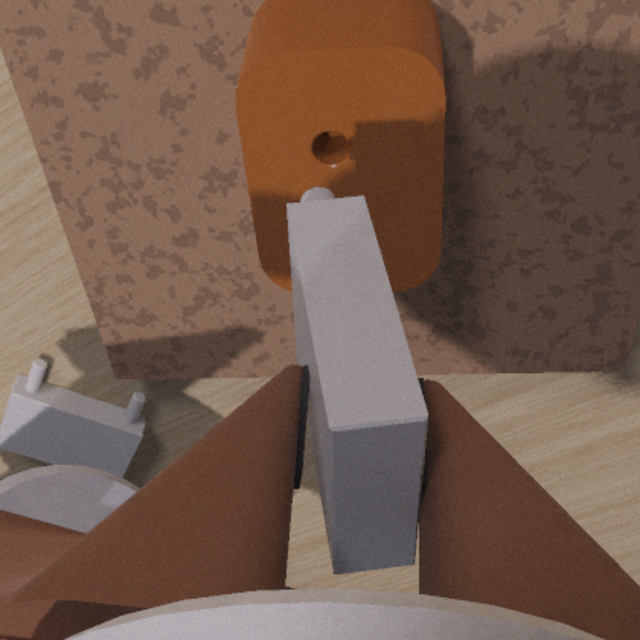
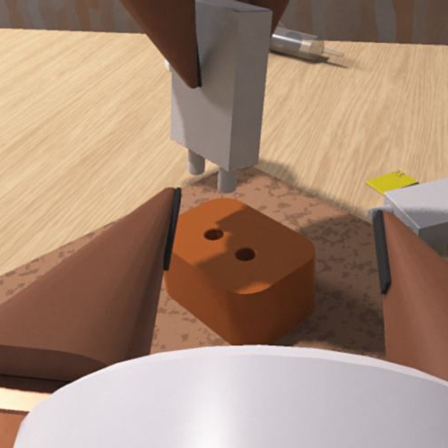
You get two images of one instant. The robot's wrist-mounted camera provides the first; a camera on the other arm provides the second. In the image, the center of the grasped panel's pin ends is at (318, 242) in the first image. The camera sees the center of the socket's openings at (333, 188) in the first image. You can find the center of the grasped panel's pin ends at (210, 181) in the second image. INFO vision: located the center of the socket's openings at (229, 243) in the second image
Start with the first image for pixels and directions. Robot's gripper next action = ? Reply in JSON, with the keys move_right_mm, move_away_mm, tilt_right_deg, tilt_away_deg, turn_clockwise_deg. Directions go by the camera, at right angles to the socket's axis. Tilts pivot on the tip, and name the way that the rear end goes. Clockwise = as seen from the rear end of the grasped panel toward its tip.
{"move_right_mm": 1.9, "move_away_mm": 5.1, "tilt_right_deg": -11, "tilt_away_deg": 1, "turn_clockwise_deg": -3}
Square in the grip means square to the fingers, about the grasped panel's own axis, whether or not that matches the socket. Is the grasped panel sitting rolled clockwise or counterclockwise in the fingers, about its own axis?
Counterclockwise
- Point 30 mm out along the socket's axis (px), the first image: (326, 288)
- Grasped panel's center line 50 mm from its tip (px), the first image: (367, 463)
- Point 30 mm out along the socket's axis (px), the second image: (222, 169)
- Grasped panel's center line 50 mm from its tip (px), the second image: (219, 26)
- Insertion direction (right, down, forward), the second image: [0.07, 0.82, 0.57]
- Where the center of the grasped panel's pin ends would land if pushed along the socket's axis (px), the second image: (217, 239)
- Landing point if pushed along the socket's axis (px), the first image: (325, 165)
